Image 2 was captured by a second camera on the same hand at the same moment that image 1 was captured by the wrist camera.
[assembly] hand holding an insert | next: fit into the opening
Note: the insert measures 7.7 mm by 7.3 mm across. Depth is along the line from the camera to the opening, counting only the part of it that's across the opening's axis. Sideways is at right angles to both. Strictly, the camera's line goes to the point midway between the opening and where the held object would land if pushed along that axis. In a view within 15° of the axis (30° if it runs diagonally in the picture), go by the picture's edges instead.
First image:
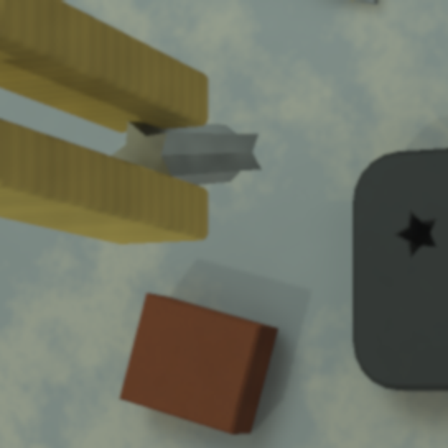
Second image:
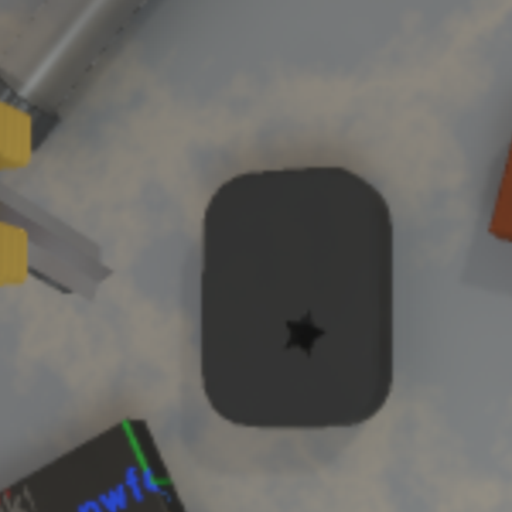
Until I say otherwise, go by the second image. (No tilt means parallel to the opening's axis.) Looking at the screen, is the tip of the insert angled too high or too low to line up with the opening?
Too low
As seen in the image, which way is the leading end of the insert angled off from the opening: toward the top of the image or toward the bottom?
bottom
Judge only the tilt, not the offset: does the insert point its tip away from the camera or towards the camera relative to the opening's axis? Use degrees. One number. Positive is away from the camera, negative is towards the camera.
-9
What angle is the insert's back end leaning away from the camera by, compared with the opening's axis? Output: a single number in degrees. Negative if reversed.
9
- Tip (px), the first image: [236, 152]
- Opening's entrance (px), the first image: [418, 233]
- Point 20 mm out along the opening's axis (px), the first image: [383, 218]
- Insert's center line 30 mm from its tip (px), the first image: [143, 155]
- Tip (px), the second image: [88, 274]
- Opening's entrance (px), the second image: [302, 333]
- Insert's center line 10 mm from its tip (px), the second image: [43, 247]
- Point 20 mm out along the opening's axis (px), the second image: [263, 322]
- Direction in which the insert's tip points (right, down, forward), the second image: [0.41, 0.22, 0.89]
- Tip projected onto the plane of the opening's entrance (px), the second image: [297, 332]
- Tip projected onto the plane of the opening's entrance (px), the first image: [422, 234]
